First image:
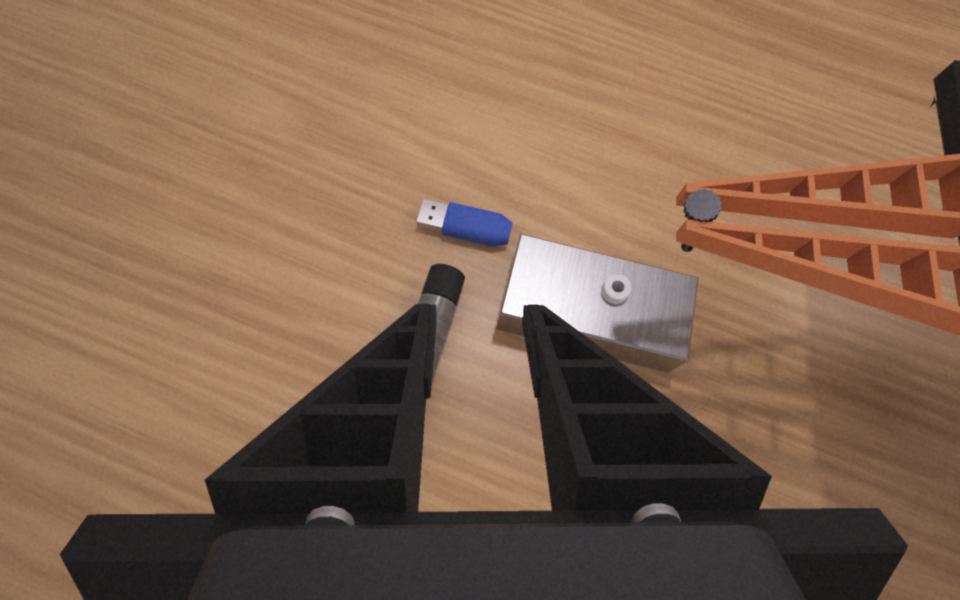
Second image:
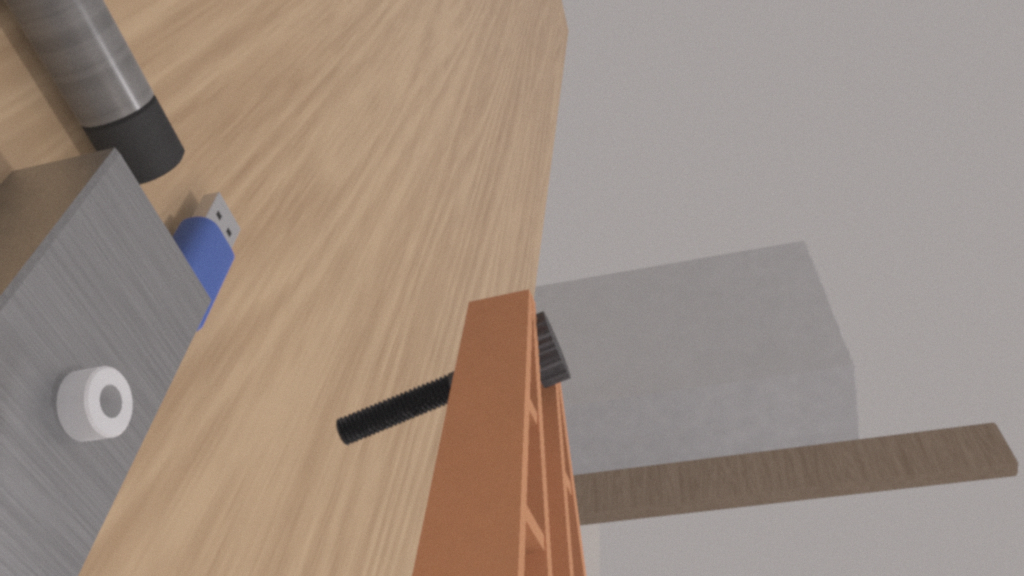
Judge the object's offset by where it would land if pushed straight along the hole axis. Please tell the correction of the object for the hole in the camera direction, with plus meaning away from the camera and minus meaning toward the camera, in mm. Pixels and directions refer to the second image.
+7 mm
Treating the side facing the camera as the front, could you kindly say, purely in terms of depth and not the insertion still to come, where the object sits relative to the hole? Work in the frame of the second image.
In front of it
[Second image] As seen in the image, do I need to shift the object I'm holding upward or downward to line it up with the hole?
upward
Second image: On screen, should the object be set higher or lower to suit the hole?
higher
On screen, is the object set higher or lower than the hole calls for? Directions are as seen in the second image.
lower
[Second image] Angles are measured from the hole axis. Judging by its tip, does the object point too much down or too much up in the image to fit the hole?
down
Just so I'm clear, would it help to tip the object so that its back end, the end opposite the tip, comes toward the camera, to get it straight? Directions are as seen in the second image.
Yes
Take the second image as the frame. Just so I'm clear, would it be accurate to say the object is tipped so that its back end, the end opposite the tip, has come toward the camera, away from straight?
No
